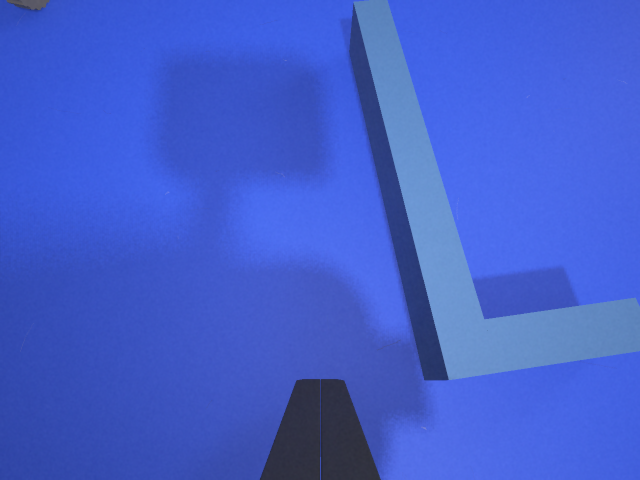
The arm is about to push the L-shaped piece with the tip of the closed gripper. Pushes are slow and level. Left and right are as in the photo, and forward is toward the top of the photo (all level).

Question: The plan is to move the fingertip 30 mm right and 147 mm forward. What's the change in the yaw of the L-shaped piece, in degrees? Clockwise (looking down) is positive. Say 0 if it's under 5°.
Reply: 11
